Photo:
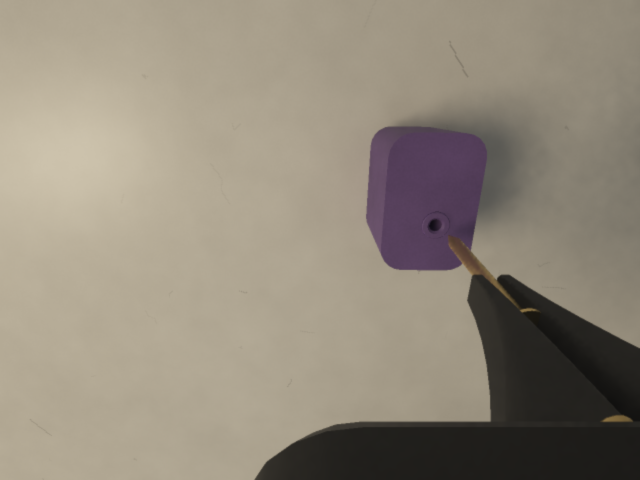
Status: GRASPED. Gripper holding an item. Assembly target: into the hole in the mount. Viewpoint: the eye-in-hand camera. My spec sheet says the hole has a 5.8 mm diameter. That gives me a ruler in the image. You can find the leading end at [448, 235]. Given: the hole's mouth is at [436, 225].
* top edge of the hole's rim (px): [436, 219]

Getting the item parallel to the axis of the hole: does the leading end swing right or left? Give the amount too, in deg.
left, 1°

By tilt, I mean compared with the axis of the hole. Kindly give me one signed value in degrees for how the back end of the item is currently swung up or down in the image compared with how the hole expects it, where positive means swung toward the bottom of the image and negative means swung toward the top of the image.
+4°

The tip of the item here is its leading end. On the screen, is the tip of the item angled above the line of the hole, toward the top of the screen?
Yes
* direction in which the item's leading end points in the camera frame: [0.00, -0.40, 0.91]
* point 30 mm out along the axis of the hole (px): [461, 250]

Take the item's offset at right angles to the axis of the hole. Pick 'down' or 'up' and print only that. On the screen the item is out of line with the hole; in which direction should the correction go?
up

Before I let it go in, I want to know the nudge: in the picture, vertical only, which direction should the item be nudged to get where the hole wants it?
Up
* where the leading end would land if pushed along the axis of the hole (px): [445, 233]
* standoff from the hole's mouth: 3.8 mm

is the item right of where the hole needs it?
yes
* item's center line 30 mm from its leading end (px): [475, 268]
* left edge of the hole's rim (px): [429, 225]
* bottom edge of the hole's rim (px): [435, 231]
